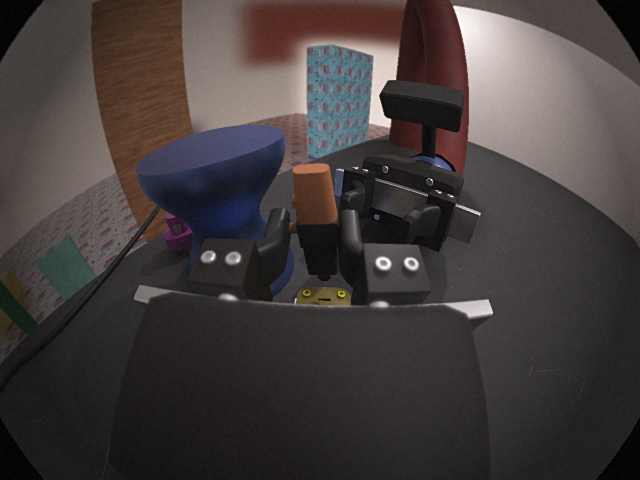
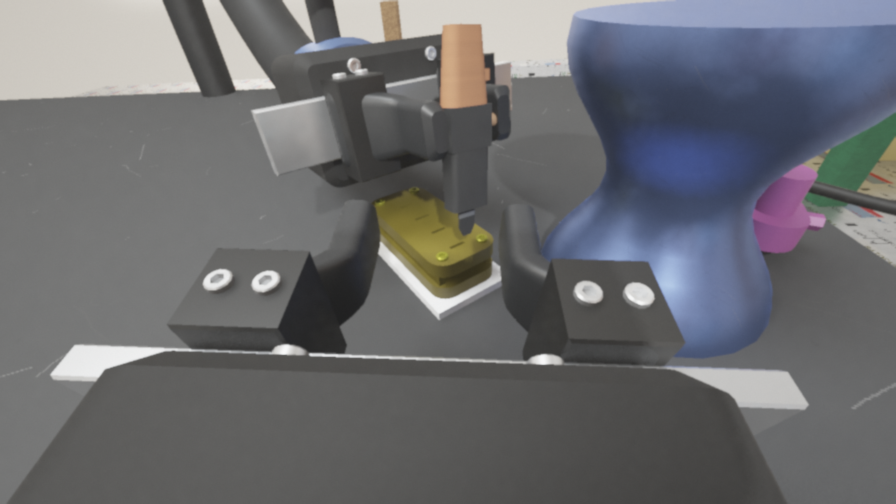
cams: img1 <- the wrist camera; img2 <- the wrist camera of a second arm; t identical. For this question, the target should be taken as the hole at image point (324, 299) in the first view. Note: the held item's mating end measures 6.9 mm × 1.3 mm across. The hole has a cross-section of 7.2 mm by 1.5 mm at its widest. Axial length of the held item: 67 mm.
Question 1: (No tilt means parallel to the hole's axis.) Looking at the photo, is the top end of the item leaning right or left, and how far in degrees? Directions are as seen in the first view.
Left, 5°

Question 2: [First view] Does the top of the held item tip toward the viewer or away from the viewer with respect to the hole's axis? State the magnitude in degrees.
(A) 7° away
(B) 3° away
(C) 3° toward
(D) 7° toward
D

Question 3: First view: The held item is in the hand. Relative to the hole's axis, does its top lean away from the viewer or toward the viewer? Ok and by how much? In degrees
7° toward

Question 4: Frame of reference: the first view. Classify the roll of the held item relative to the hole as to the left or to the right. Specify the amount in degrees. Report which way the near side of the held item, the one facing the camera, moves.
0°

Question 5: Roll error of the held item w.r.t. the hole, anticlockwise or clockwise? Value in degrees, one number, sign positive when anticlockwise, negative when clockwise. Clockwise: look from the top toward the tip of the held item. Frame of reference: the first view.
0

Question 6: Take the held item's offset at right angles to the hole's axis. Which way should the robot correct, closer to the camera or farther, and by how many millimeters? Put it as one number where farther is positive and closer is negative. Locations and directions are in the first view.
-7 mm
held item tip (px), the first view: [324, 280]
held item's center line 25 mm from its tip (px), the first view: [321, 251]
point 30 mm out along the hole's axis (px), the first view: [325, 261]
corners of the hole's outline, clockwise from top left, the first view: [317, 298], [330, 298], [330, 300], [317, 300]
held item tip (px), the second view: [466, 234]
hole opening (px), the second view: [457, 245]
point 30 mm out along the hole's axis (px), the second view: [454, 176]
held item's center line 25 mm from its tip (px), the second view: [465, 169]
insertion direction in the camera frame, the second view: [0.05, 0.80, 0.60]
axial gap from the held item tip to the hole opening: 9 mm
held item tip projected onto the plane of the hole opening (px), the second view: [467, 252]
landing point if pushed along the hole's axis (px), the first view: [324, 290]

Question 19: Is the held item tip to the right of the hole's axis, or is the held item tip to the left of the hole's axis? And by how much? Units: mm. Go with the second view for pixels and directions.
4 mm right
